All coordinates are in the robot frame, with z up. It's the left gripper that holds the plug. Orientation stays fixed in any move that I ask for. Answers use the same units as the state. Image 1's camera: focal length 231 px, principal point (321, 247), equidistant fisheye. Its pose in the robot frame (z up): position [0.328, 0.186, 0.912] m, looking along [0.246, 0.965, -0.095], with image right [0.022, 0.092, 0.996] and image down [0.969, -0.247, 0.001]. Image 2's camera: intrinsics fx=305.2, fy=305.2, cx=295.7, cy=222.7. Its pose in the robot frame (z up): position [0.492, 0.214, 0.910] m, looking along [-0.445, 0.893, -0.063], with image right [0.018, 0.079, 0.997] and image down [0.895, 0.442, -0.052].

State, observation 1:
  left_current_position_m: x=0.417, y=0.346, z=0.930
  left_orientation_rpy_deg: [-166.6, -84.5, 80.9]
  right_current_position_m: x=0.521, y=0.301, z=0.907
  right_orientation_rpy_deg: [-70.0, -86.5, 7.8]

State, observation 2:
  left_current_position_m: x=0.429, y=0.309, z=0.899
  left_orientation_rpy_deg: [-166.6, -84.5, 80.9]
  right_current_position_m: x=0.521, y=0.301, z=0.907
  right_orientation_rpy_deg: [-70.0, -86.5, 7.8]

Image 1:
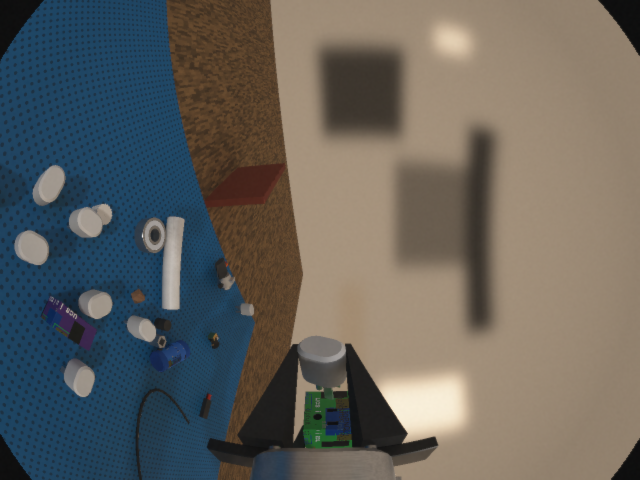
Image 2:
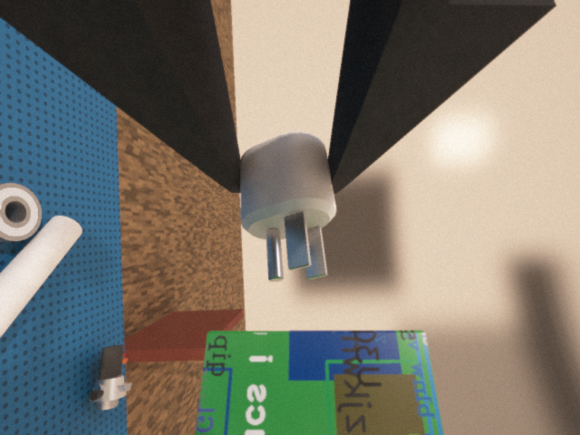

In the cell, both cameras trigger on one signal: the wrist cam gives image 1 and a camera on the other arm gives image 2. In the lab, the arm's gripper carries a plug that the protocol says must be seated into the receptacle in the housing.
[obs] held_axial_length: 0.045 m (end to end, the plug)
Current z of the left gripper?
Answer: 0.899
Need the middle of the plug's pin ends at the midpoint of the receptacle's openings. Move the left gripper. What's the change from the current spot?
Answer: x=0.018, y=-0.012, z=0.000
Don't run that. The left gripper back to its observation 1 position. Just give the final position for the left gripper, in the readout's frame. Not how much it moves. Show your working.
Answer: Now at x=0.429, y=0.309, z=0.899
Move by x=-0.012, y=0.037, z=0.031
x: 0.429 - 0.012 = 0.417
y: 0.309 + 0.037 = 0.346
z: 0.899 + 0.031 = 0.930
Answer: x=0.417, y=0.346, z=0.930
